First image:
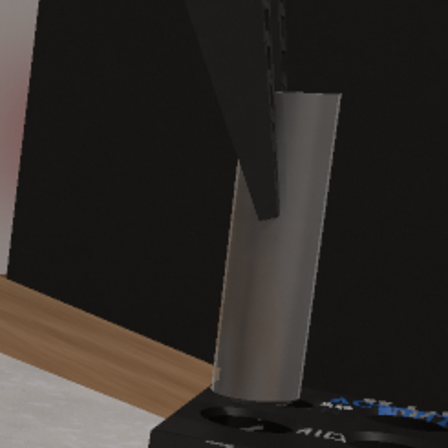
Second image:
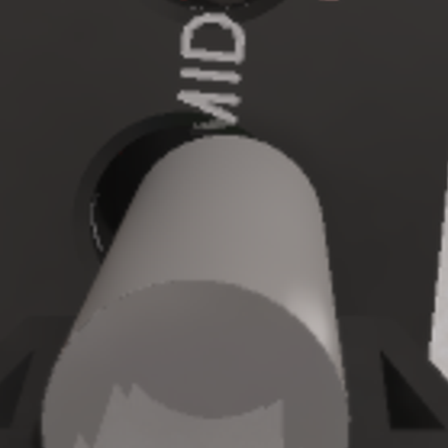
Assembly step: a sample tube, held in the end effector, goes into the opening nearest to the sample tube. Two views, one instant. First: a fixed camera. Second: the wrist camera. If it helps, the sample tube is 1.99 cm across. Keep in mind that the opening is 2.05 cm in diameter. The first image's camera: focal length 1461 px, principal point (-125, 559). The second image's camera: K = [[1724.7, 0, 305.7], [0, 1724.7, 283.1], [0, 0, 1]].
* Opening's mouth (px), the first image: (250, 419)
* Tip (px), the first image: (254, 396)
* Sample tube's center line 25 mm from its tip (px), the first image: (268, 287)
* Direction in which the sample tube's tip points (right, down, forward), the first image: [-0.04, 0.95, 0.32]
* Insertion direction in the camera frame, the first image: [-0.09, 0.94, 0.33]
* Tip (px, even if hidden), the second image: (226, 230)
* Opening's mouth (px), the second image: (184, 223)
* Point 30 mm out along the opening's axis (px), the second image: (166, 270)
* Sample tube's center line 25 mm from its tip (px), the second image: (218, 284)
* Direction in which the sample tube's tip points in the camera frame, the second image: [-0.02, -0.22, 0.97]
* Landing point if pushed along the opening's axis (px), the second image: (228, 221)
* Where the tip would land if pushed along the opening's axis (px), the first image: (249, 423)
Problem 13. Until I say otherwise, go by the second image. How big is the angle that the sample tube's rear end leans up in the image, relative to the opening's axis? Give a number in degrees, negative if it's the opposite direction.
-3
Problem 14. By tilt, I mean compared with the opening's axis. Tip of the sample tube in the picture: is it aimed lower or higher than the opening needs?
higher
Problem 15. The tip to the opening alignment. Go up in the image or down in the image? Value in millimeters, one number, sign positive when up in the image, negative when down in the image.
-0.2
